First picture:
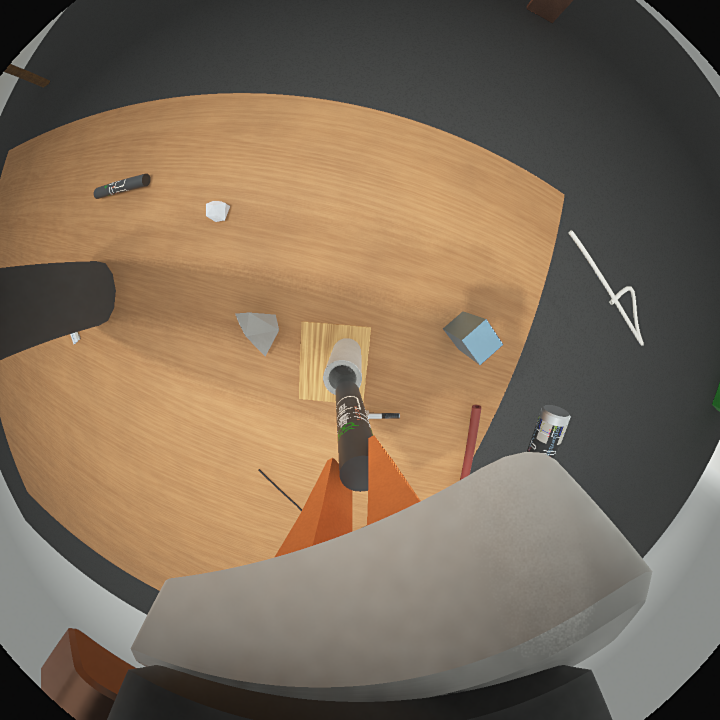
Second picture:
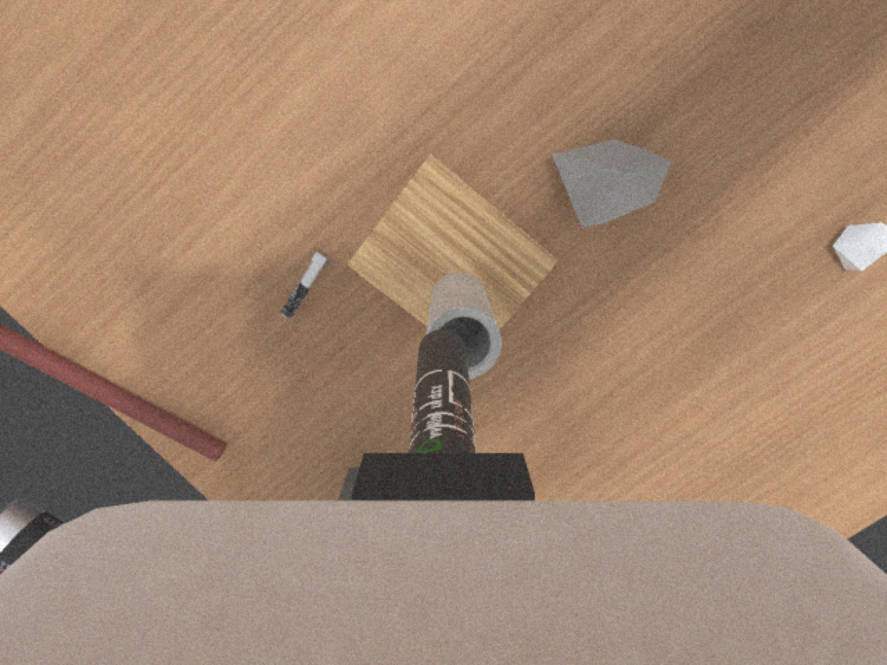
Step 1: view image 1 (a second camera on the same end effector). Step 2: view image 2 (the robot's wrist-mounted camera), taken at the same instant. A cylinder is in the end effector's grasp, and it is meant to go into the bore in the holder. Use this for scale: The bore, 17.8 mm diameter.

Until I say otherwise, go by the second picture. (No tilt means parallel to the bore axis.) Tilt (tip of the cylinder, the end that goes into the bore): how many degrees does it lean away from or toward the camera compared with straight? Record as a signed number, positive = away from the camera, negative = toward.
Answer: -7°
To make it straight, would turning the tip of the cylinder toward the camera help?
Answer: No
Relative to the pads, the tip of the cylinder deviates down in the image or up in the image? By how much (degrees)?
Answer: 7° up
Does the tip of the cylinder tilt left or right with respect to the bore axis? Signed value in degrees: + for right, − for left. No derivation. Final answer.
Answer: 0
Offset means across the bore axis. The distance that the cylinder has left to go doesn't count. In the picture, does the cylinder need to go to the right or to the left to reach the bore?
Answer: It needs to go to the right.
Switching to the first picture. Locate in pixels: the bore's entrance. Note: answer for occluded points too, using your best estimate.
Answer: (342, 378)
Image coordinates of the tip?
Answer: (347, 392)
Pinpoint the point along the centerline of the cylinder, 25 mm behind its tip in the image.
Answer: (350, 407)
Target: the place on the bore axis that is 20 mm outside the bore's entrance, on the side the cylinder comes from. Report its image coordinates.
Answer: (340, 390)
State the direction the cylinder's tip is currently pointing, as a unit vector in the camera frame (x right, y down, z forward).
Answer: [-0.10, -0.20, 0.97]
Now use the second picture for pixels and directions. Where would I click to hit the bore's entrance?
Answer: (463, 343)
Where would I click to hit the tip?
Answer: (442, 351)
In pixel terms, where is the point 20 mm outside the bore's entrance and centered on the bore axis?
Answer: (465, 363)
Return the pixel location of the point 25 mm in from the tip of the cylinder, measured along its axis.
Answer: (442, 388)
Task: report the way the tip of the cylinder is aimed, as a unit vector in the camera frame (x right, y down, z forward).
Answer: [0.00, -0.38, 0.93]
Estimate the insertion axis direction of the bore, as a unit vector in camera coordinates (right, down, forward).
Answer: [0.01, -0.27, 0.96]
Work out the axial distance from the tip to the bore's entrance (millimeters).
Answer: 9
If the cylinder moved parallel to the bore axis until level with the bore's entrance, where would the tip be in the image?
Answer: (442, 343)
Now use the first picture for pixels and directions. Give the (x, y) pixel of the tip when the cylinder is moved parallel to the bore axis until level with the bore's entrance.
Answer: (348, 387)
